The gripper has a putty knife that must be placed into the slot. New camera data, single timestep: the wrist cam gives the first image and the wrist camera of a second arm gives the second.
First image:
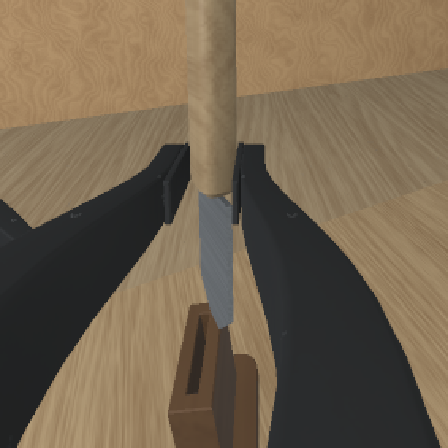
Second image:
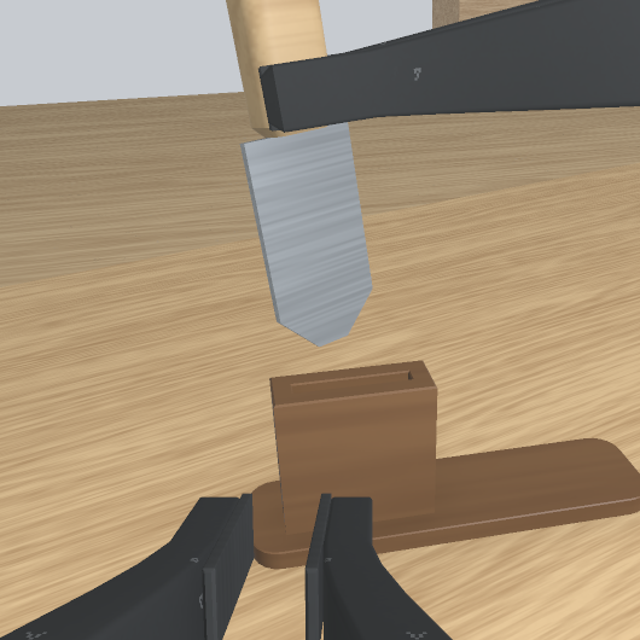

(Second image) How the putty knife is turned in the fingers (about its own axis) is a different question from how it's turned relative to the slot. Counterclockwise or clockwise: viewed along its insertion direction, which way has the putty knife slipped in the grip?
It has slipped counterclockwise in the grip.
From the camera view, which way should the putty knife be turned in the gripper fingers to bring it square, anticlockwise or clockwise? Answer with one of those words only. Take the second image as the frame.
clockwise
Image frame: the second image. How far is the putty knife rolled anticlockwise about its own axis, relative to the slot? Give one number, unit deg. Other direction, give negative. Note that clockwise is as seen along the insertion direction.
28
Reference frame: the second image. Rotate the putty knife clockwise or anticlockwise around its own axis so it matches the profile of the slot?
clockwise
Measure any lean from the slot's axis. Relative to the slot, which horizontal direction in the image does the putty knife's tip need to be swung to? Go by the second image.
Left
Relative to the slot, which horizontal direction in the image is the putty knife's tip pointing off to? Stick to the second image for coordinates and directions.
Right
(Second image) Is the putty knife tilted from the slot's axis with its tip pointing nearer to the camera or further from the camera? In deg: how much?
nearer, 6°
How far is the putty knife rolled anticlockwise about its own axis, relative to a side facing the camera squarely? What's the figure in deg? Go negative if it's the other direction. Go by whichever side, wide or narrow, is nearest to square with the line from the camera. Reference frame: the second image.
32
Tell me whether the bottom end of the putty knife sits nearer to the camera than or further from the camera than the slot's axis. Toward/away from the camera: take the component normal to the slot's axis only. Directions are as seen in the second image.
further
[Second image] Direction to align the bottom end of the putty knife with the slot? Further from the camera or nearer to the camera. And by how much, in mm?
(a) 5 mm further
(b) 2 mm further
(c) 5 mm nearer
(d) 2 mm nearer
c
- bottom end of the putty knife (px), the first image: (216, 319)
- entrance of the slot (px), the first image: (199, 348)
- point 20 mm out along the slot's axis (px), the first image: (188, 294)
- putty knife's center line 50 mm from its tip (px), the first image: (213, 161)
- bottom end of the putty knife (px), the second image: (332, 340)
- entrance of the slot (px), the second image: (352, 381)
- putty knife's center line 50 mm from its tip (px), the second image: (288, 87)
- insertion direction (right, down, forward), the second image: [0.02, 0.88, 0.47]
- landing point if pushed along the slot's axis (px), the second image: (334, 369)
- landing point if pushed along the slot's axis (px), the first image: (219, 337)
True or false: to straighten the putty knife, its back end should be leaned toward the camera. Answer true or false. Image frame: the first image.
true
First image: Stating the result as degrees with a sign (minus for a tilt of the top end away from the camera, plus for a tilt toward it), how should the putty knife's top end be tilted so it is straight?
+4°
